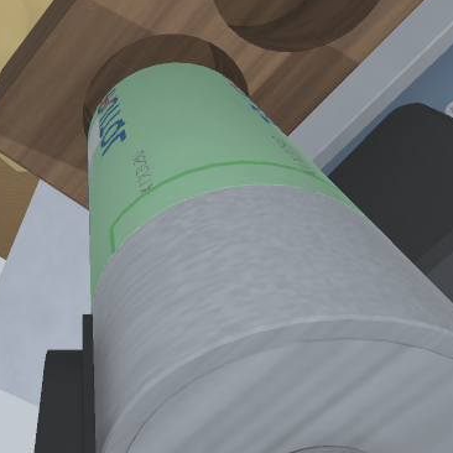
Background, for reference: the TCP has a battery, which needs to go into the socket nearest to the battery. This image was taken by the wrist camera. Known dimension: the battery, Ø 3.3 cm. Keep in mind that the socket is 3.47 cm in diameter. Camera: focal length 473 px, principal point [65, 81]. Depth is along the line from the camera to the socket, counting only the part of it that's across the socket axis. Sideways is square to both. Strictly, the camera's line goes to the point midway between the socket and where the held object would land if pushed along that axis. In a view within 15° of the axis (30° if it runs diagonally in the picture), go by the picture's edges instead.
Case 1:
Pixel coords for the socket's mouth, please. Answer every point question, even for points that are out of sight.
[166, 115]
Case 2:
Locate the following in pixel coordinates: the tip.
[171, 143]
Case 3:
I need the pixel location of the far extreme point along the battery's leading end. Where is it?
[203, 208]
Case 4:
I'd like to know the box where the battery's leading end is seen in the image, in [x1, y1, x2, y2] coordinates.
[87, 62, 256, 215]
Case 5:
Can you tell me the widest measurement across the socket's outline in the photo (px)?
169 px
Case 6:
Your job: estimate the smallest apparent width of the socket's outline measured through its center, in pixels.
151 px
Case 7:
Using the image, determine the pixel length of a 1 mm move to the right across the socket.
4.9
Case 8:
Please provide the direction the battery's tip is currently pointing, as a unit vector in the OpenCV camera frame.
[0.04, -0.30, 0.95]
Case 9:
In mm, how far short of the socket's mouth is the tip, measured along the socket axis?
6.9 mm
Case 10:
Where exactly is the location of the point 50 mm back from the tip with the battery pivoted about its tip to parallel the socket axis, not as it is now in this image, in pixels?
[281, 376]
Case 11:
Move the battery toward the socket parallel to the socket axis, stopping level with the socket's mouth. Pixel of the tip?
[164, 128]
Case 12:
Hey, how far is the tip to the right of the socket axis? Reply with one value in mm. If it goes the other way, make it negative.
-1.4
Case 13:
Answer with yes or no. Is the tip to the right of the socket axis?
no
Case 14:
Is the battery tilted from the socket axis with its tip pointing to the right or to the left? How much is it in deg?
right, 1.1°
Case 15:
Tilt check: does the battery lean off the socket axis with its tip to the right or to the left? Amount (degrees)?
right, 1.1°
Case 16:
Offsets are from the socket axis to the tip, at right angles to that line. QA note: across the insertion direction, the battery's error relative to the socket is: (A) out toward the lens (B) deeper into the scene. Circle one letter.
B
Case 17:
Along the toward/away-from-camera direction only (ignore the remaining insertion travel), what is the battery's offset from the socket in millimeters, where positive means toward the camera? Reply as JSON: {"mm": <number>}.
{"mm": -2.6}
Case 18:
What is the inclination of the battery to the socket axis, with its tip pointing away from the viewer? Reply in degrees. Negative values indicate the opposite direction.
2.0
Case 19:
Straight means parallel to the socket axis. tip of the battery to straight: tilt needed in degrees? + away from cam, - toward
-2.0°
